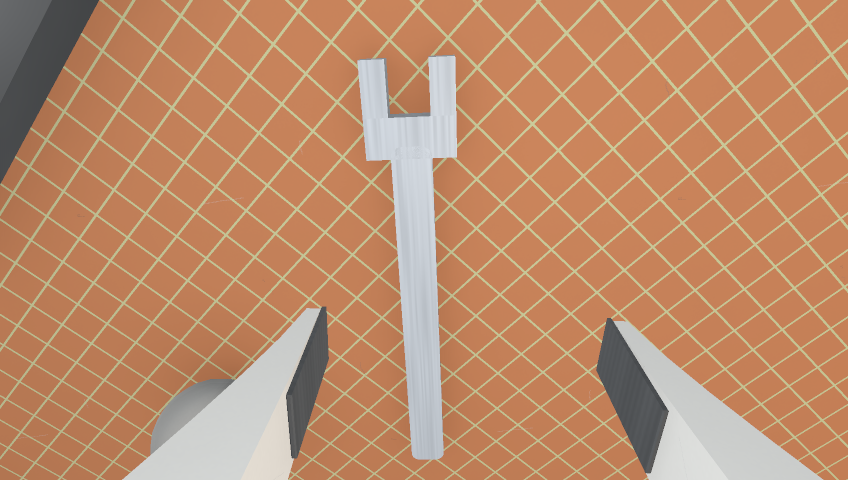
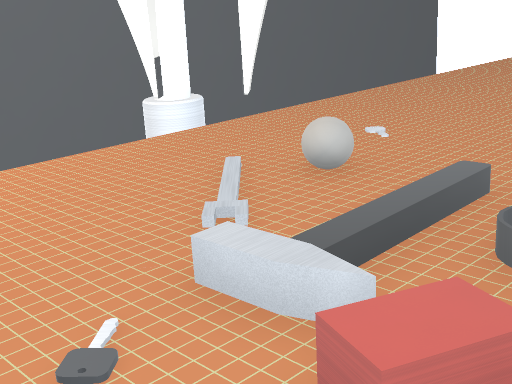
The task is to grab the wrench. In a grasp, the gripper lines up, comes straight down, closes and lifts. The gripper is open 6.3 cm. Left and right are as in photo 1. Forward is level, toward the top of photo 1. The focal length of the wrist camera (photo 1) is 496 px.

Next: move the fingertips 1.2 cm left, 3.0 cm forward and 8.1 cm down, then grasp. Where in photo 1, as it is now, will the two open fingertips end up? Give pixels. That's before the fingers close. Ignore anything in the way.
(331, 133) and (507, 140)

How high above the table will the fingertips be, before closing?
0.4 cm

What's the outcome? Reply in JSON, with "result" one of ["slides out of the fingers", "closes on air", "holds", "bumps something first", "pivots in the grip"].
{"result": "holds"}

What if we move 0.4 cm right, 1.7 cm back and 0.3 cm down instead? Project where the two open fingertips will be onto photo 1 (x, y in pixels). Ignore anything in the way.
(351, 385) and (604, 396)

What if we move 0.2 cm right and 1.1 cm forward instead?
(331, 290) and (615, 302)

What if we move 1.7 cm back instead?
(333, 391) and (591, 402)

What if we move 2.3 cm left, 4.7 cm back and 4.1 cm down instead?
(293, 381) and (476, 388)

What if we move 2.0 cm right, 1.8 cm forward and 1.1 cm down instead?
(416, 240) and (682, 251)

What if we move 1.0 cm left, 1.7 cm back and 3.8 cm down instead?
(324, 310) and (525, 318)
